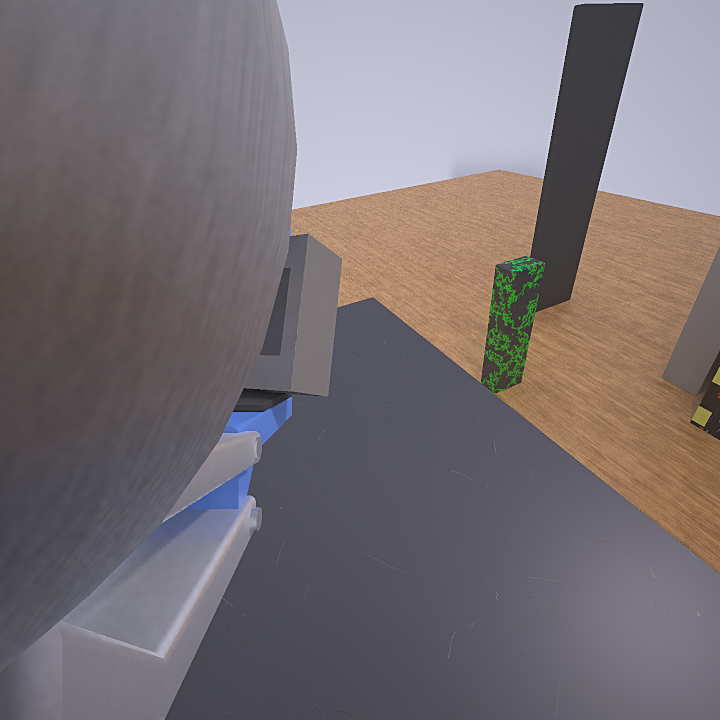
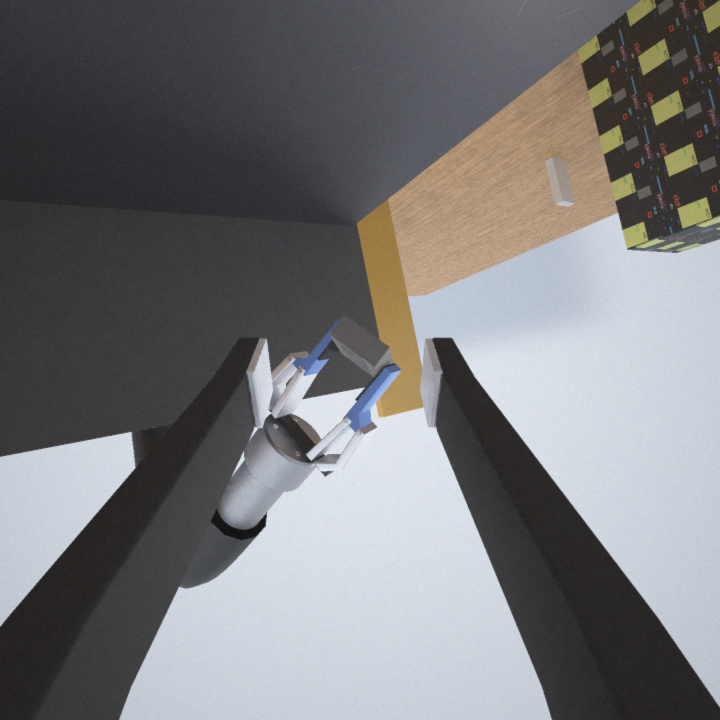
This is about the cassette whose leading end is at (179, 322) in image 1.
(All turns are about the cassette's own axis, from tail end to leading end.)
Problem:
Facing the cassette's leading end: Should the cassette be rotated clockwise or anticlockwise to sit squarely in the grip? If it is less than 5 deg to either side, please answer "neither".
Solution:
Clockwise
